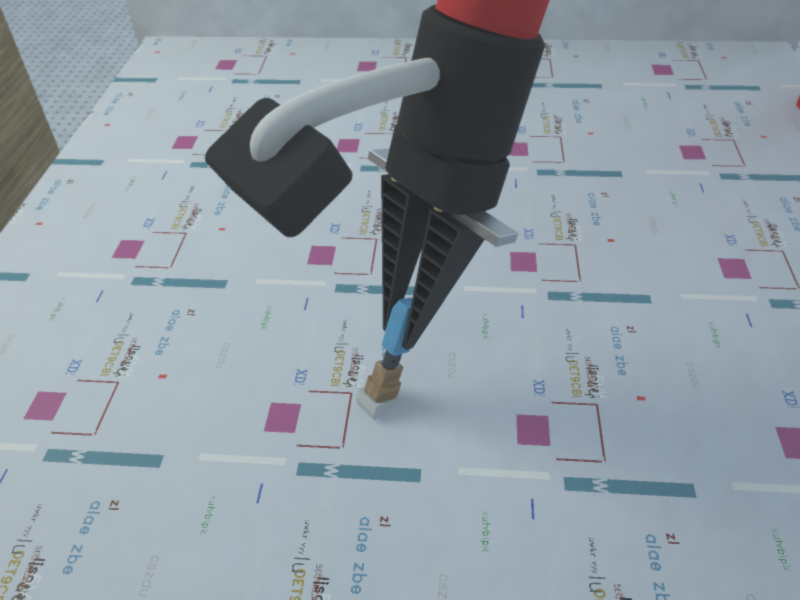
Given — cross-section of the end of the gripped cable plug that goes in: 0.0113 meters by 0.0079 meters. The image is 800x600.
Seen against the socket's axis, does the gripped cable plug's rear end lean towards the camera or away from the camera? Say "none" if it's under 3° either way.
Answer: none
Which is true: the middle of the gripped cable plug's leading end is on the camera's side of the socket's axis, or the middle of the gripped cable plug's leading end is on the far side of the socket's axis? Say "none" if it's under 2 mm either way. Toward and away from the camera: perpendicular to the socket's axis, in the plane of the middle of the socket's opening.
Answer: camera's side
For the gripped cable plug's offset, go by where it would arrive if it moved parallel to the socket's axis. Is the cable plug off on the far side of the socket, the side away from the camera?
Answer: No
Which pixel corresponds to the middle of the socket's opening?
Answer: [389, 363]
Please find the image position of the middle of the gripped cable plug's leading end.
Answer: [390, 363]
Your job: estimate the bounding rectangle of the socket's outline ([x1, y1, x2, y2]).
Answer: [381, 359, 398, 368]
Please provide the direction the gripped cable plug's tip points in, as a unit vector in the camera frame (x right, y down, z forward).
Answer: [-0.27, 0.84, 0.48]
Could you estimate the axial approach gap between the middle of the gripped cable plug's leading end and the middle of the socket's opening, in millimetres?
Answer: 2.1 mm
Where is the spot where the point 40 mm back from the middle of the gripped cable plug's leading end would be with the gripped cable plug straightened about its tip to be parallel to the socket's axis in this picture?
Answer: [408, 309]
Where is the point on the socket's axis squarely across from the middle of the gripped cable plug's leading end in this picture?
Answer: [390, 361]
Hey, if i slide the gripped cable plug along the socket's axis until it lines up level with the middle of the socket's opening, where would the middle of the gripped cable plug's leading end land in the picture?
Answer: [389, 366]
